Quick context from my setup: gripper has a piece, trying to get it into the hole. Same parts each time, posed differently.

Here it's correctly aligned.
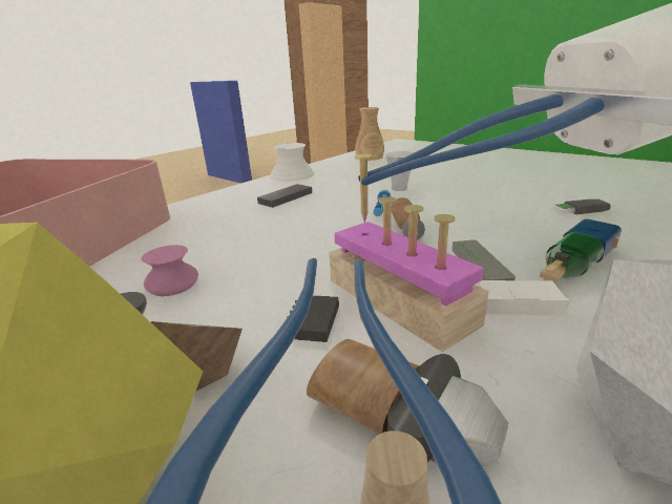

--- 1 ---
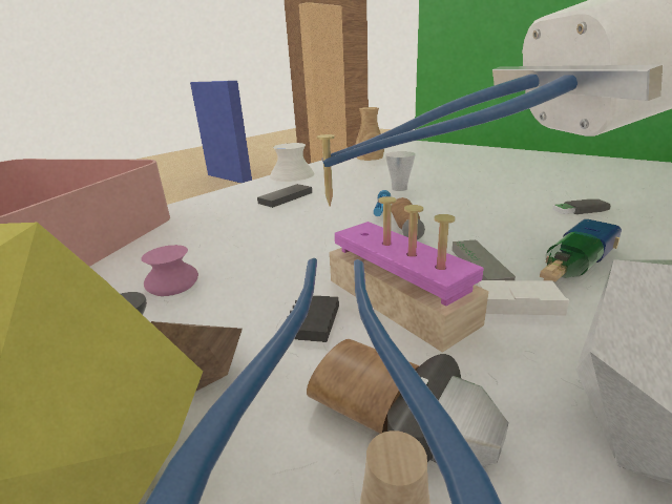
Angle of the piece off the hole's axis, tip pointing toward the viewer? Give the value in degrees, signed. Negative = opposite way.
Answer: 0.0
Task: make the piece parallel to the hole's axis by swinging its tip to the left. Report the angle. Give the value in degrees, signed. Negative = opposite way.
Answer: 0.0
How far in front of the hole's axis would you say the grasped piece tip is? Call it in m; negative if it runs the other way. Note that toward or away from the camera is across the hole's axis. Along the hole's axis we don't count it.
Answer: 0.0036
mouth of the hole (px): (364, 233)
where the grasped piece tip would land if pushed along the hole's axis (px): (331, 237)

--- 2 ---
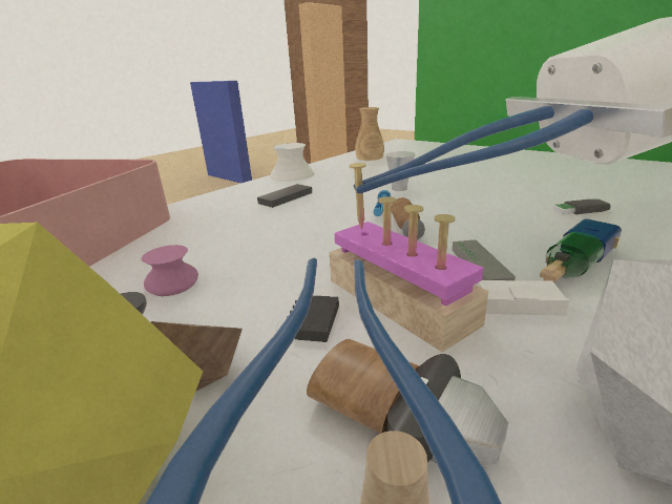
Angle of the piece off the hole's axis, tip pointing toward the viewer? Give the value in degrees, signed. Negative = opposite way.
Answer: -0.8
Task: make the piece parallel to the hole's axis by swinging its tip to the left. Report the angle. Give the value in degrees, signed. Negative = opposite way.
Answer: 2.2
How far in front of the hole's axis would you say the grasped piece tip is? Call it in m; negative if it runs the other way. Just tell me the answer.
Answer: -0.0020
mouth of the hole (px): (364, 233)
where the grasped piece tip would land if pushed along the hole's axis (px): (361, 232)

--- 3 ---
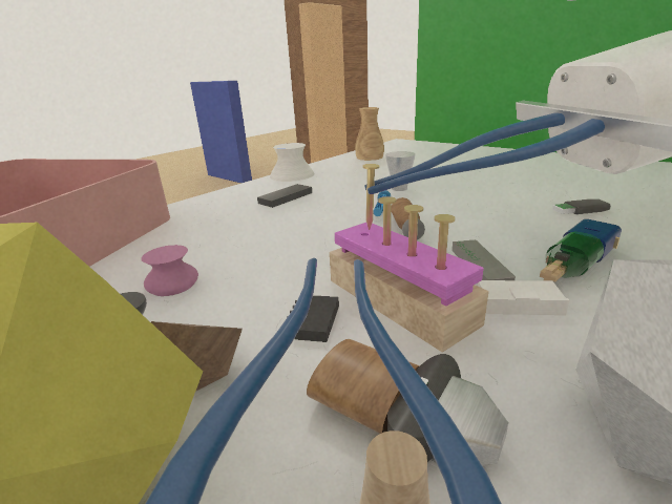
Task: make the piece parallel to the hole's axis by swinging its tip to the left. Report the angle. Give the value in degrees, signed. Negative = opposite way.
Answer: -2.3
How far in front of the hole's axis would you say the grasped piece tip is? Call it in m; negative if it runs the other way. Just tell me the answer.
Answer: -0.0034
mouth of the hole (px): (364, 233)
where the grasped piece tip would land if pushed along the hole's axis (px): (369, 231)

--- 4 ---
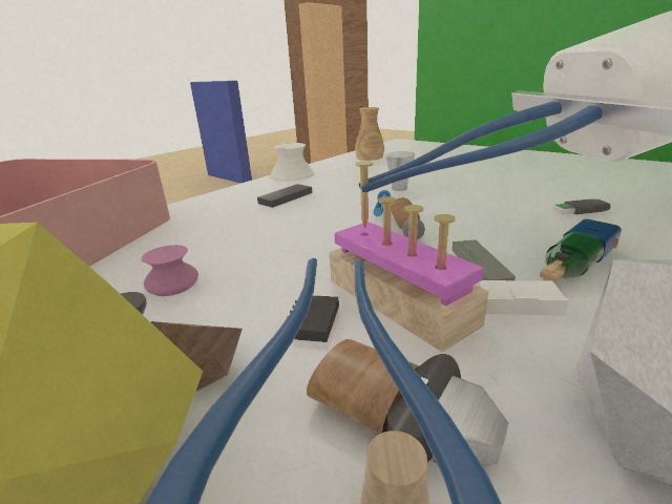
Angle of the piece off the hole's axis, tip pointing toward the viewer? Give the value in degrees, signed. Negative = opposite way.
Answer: 0.0
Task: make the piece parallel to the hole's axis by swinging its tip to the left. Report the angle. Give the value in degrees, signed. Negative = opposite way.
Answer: 0.0
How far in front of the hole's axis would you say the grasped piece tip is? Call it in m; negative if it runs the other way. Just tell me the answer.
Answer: -0.0001
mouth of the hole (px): (364, 233)
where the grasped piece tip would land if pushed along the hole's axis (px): (365, 233)
